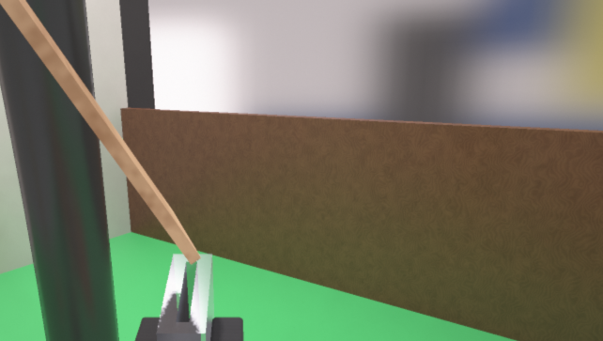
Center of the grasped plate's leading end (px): [181, 236]
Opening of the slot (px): [187, 289]
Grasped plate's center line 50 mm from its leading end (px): [37, 34]
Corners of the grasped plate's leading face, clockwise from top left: [165, 217], [173, 212], [201, 258], [191, 265]
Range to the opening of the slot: 12.2 cm
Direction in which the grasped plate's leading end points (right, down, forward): [0.46, 0.71, 0.53]
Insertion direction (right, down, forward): [0.02, 0.88, 0.47]
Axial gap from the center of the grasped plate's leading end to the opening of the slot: 12.5 mm
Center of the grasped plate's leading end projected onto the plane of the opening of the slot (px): [184, 282]

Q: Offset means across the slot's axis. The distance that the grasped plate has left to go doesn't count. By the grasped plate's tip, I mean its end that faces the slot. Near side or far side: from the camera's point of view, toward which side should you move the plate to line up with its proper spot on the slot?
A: Near side

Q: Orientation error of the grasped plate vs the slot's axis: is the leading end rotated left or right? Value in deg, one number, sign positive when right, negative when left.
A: +27

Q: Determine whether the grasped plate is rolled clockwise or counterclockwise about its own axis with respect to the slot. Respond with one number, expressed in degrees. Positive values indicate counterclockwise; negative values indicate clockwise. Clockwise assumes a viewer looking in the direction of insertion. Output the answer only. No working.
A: +21

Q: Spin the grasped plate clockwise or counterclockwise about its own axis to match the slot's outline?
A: Clockwise

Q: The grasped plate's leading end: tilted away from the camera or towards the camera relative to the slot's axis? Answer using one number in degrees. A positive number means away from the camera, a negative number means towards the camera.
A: +6

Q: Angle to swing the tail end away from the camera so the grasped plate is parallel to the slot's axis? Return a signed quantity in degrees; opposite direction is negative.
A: +6
